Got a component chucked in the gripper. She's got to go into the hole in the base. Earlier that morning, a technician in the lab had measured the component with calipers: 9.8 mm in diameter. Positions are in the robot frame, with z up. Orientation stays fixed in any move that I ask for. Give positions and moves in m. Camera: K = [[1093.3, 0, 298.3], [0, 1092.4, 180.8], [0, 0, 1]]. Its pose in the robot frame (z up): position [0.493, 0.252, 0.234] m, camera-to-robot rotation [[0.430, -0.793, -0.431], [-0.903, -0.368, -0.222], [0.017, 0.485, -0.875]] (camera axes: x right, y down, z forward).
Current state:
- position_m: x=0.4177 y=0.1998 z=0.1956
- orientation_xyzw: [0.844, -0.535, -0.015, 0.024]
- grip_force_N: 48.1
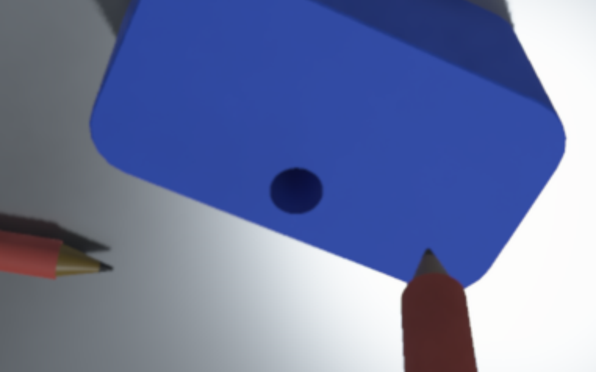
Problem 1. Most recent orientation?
[0.844, -0.535, -0.015, 0.024]
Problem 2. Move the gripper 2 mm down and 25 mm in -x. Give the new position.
x=0.3927 y=0.1998 z=0.1936
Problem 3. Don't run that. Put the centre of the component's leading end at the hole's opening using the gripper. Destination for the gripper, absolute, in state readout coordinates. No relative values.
x=0.3963 y=0.2114 z=0.1512
